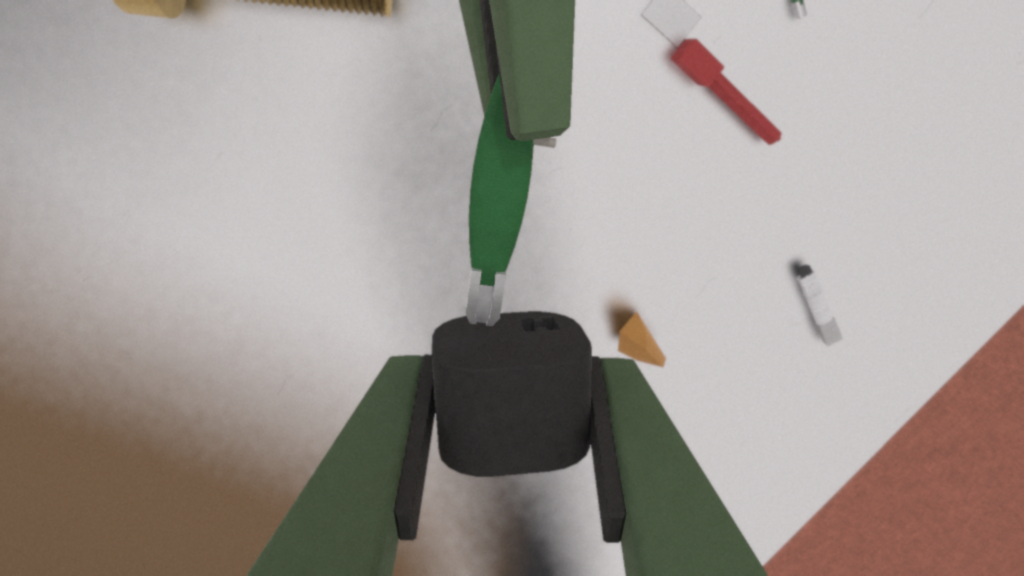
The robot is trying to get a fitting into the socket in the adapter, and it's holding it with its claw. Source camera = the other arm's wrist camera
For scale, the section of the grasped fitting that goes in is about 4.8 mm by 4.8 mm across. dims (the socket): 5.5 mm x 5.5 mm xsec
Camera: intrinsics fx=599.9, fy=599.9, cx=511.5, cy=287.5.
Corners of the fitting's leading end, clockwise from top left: (470, 315), (491, 318), (492, 326), (470, 323)
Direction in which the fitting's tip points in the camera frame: [-0.14, 0.95, 0.29]
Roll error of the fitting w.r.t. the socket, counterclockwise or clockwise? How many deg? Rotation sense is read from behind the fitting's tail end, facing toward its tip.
Clockwise, 3°
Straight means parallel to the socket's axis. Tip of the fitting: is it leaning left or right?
Left.
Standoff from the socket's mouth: 3.2 mm
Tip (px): (481, 320)
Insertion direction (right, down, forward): [0.02, 0.95, 0.31]
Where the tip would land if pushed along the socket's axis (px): (482, 341)
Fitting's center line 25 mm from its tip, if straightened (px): (473, 144)
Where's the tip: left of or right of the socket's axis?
Left
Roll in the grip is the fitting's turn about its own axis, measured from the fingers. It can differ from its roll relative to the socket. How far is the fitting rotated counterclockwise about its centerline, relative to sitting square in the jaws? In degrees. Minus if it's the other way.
-11
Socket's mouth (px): (539, 323)
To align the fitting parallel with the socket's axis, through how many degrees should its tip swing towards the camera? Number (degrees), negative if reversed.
-1
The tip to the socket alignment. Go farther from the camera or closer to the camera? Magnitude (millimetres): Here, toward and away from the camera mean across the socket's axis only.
Farther, 6.5 mm
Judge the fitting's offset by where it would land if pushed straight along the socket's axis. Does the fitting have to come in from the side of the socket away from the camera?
No
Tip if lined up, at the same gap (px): (539, 304)
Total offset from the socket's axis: 11.0 mm
